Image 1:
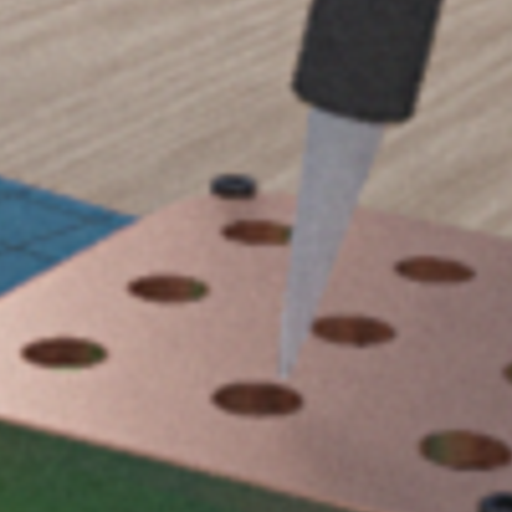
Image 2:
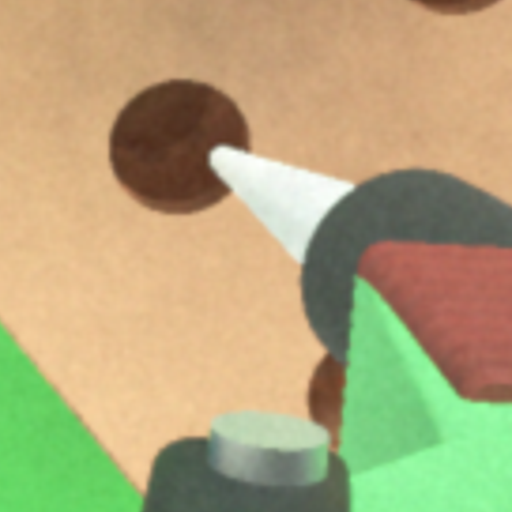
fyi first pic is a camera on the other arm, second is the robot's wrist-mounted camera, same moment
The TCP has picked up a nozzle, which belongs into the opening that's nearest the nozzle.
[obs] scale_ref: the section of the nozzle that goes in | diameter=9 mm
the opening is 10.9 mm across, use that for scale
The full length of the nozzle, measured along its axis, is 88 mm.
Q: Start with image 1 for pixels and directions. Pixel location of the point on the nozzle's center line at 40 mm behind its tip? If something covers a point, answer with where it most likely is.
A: (367, 41)
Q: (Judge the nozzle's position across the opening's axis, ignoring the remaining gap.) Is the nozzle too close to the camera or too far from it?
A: Too far
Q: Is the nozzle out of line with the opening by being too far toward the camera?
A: No
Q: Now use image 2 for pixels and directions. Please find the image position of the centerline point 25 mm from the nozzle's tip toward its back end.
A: (355, 242)
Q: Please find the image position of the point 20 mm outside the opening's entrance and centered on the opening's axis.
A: (219, 210)
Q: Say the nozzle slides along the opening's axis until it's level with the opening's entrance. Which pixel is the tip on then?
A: (216, 151)
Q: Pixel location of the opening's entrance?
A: (179, 147)
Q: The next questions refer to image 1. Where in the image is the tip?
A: (282, 376)
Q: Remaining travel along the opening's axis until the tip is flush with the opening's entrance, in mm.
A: 2.6 mm
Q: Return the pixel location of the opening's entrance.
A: (257, 399)
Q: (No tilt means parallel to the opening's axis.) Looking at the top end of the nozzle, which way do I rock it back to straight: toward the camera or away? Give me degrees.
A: Toward the camera, 5°
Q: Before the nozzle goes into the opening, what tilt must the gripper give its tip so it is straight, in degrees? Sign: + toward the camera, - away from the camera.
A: -5°
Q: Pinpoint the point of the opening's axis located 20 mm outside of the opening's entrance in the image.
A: (265, 234)
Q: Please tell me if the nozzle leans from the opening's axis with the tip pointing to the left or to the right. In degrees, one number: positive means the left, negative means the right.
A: 11
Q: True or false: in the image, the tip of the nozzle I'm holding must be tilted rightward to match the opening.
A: True
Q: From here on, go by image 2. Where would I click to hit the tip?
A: (221, 158)
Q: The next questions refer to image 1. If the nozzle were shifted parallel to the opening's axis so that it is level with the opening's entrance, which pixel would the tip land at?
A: (281, 397)
